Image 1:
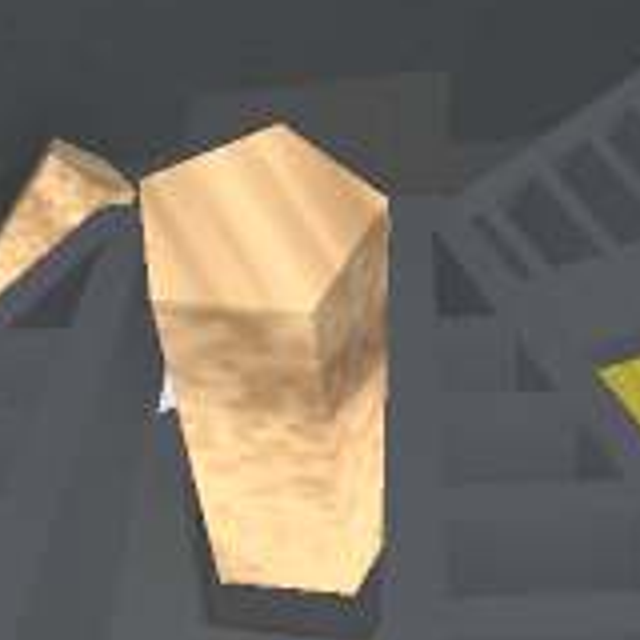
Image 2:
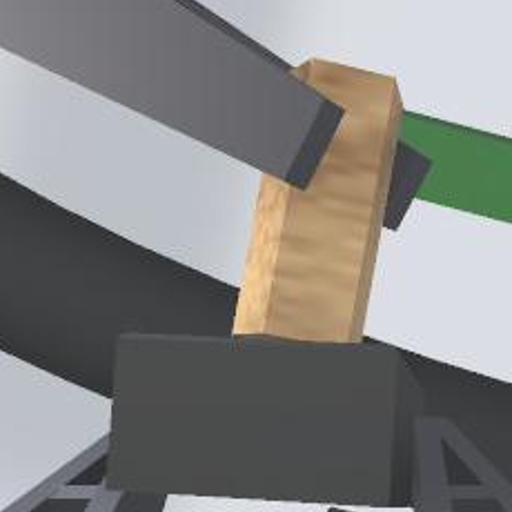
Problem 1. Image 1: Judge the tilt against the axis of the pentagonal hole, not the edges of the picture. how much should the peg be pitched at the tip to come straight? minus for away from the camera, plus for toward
-7°
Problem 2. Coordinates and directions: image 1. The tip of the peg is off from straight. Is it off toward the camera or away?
toward
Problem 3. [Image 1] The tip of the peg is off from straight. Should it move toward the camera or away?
away
